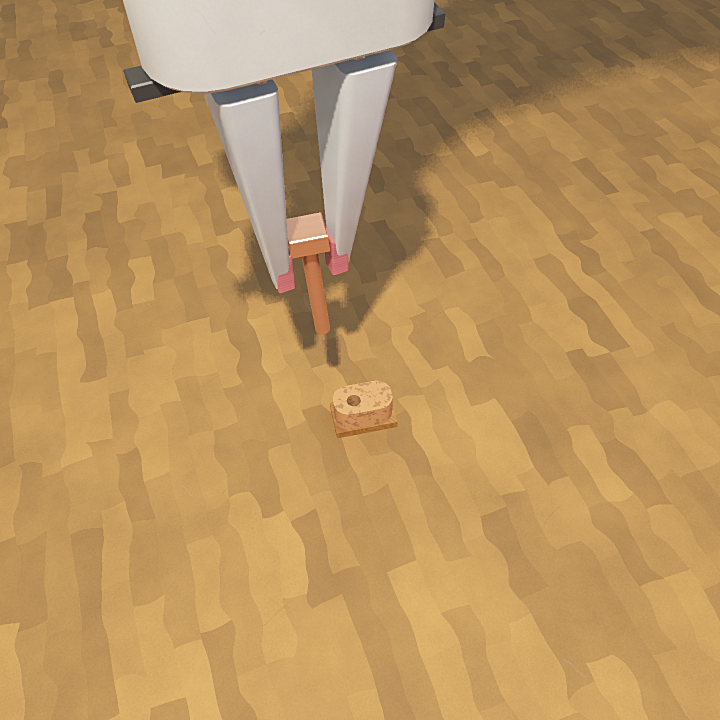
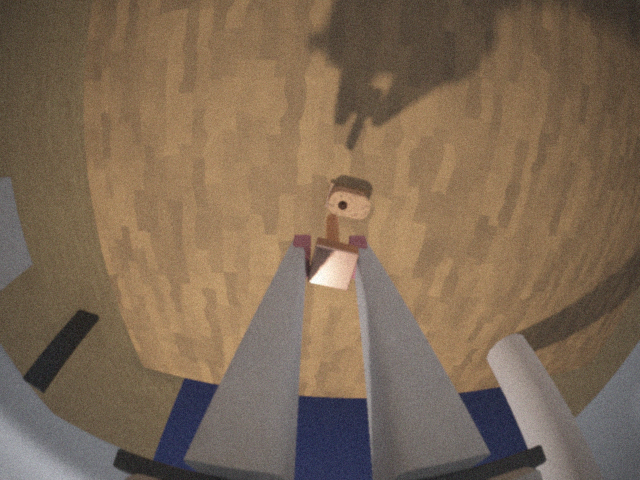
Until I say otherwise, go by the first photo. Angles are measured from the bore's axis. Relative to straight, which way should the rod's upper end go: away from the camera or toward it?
Its upper end should go toward the camera.
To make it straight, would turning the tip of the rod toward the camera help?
No
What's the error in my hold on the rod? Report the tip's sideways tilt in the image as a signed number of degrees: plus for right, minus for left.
3°
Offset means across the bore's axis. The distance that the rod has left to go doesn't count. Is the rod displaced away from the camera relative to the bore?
Yes
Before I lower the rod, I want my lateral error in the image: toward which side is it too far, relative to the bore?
The left.
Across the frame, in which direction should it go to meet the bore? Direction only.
right
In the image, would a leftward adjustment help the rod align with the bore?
No
